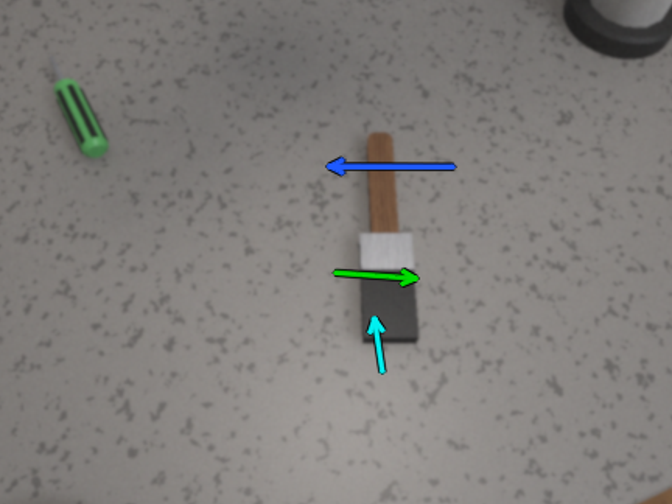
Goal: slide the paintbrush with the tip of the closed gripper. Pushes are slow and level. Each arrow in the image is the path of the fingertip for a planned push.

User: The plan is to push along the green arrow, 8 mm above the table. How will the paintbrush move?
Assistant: It slides, and turns counterclockwise by about 30° (seen from above).
